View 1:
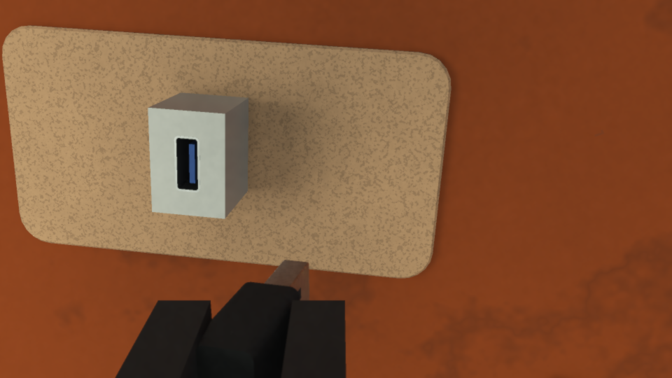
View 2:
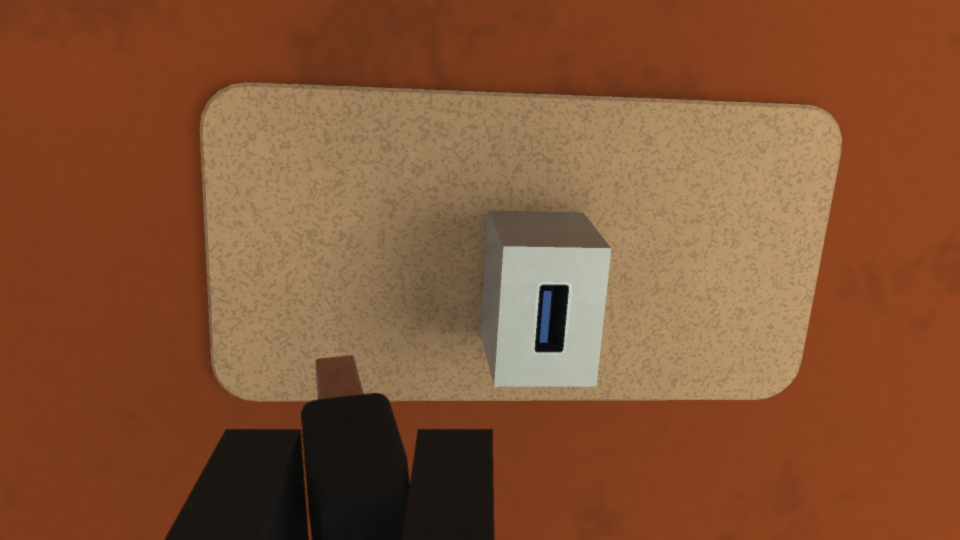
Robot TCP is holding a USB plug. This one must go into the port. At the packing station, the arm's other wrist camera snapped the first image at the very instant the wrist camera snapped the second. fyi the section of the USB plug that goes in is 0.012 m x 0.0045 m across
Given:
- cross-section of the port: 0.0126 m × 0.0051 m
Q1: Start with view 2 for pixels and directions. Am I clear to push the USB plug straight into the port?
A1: No. Swing the USB plug's tail end 7 degrees left and 2 degrees to the near side, pivoting on its tip. Turn it 3 degrees clockwise, as seen from its tail end. Shift the USB plug 32 mm right and 16 mm to the far side. Then push it straight in.
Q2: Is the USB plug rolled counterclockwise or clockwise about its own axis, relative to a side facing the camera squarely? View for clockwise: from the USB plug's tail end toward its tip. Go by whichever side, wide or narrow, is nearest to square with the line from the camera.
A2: clockwise
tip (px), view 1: (297, 292)
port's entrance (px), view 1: (187, 164)
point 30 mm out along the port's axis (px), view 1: (133, 206)
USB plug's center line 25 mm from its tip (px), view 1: (239, 373)
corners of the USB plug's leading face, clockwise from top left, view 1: (283, 258), (309, 261), (310, 326), (285, 322)
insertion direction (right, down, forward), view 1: [0.11, -0.31, 0.94]
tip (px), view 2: (337, 401)
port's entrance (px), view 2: (551, 318)
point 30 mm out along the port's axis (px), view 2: (590, 401)
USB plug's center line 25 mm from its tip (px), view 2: (363, 529)
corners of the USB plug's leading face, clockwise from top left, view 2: (314, 357), (353, 353), (358, 443), (321, 447)
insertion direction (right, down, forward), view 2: [-0.11, -0.34, 0.93]
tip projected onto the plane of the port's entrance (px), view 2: (347, 275)
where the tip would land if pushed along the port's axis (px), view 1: (330, 207)
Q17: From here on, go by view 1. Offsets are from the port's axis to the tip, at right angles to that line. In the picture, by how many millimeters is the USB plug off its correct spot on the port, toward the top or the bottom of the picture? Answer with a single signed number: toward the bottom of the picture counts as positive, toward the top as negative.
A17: +9 mm
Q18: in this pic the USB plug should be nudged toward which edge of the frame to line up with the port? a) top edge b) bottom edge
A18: a
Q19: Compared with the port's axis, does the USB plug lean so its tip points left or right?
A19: right
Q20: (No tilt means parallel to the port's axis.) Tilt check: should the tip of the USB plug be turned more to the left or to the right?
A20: left
